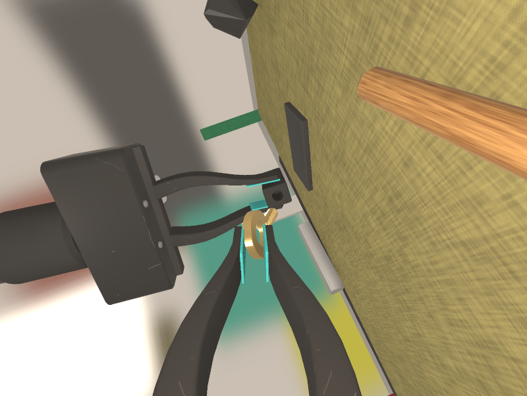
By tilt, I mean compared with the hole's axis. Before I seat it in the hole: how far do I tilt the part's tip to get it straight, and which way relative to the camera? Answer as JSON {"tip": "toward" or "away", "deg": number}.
{"tip": "toward", "deg": 7}
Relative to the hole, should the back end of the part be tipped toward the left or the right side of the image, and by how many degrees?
Toward the right side, 19 degrees
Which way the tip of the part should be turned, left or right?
It should be turned to the left.
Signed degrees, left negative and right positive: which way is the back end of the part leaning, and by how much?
-19°
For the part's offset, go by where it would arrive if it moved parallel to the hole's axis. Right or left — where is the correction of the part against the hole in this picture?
Right
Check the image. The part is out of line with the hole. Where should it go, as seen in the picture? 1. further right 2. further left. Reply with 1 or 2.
1
